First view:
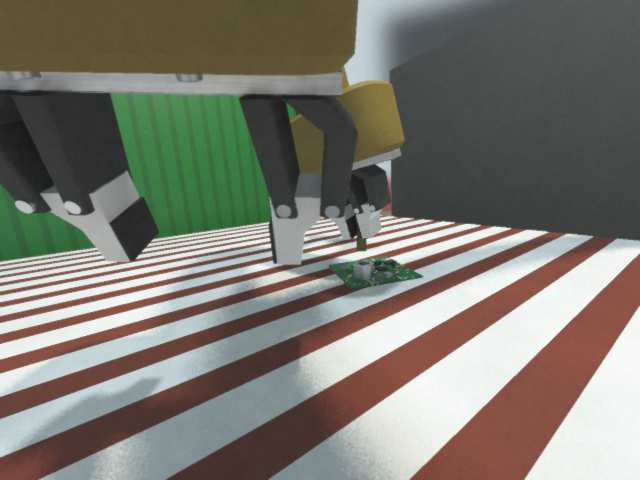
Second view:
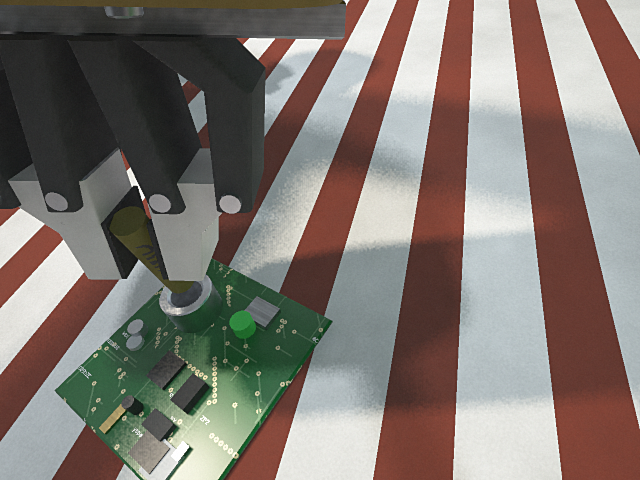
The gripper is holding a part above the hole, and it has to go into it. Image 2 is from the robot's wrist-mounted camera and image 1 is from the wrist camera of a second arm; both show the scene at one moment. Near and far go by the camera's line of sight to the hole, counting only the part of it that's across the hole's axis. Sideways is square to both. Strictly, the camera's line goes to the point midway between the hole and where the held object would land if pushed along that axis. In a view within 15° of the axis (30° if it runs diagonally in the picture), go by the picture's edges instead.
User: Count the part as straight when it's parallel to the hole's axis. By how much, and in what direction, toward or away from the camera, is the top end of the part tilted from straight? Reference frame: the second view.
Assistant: 11° toward the camera
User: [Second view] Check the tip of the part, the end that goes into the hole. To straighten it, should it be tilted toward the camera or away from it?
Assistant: Toward the camera
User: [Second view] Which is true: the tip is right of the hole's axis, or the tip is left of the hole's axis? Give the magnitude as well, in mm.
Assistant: Right, 1 mm
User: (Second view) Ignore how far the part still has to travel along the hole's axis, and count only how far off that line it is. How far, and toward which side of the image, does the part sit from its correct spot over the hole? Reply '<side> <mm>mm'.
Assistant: right 1mm
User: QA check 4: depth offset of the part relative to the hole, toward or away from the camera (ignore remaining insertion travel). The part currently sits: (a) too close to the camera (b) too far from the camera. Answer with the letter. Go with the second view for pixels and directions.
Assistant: a
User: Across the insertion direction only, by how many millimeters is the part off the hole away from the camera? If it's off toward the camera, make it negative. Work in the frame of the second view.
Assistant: -4 mm
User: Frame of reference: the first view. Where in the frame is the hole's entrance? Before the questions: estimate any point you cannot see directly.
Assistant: (363, 262)
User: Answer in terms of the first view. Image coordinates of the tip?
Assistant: (361, 251)
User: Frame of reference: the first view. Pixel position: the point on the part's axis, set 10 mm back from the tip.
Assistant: (361, 240)
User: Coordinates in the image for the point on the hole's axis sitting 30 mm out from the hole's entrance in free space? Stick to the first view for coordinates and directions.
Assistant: (362, 229)
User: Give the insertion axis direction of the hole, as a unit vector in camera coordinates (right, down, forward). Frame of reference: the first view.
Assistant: [0.07, 0.98, 0.20]
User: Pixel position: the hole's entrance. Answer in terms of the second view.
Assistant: (185, 291)
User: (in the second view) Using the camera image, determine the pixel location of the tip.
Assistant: (180, 280)
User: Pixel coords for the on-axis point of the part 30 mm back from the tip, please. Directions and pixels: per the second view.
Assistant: (133, 228)
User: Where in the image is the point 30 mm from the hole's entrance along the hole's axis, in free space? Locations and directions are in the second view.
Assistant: (142, 231)
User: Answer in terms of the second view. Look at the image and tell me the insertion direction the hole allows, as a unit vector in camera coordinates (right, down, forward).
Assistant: [0.14, 0.66, 0.73]
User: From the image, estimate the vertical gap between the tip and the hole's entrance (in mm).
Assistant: 10 mm
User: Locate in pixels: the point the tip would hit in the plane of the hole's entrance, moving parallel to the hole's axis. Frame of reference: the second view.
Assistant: (192, 297)
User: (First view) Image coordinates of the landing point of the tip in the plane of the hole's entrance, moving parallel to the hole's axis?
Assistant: (361, 261)
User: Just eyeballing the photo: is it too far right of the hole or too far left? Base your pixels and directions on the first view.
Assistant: It's too far left.
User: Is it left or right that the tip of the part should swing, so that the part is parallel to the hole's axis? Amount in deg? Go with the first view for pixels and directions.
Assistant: Right, 3°
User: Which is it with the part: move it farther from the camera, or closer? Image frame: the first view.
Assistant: Move it closer to the camera, 4 mm.
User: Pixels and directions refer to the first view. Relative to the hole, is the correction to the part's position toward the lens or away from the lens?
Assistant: Toward the lens
